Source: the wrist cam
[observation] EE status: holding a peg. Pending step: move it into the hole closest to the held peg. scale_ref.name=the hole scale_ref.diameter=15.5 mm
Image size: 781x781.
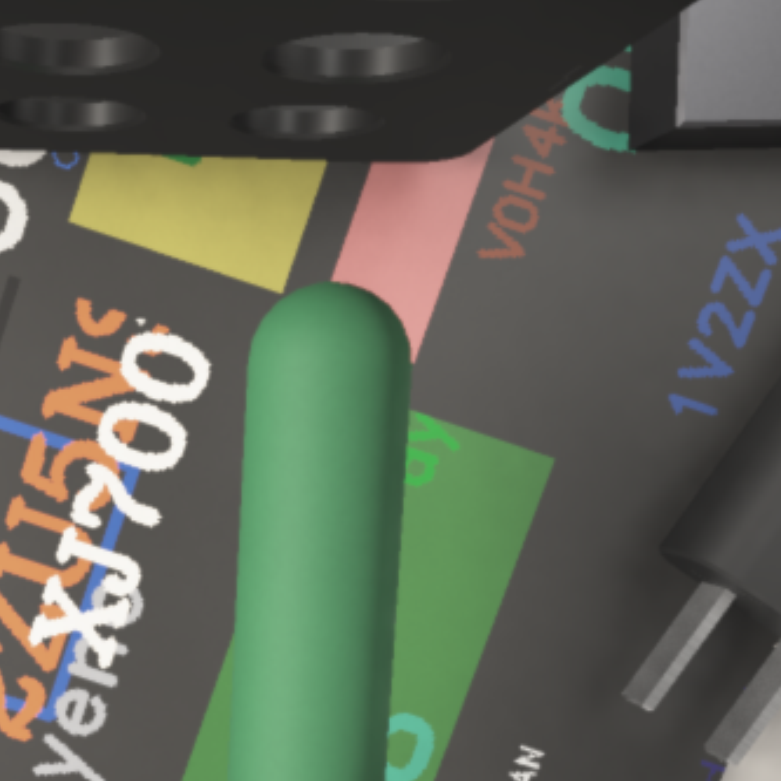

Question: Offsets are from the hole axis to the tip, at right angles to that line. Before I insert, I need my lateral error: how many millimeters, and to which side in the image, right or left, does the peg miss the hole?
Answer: 1 mm, left
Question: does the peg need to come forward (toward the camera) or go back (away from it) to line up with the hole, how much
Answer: forward, 3 mm
